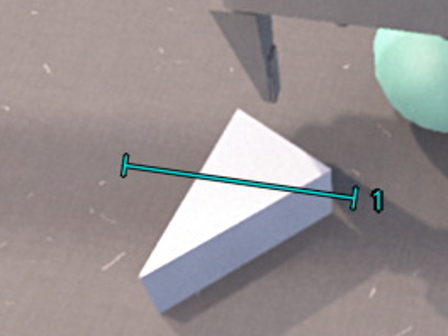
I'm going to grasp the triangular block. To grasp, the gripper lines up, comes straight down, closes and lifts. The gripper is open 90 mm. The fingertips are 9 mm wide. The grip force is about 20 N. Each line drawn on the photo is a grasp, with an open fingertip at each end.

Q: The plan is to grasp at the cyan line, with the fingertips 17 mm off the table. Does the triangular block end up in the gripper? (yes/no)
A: yes
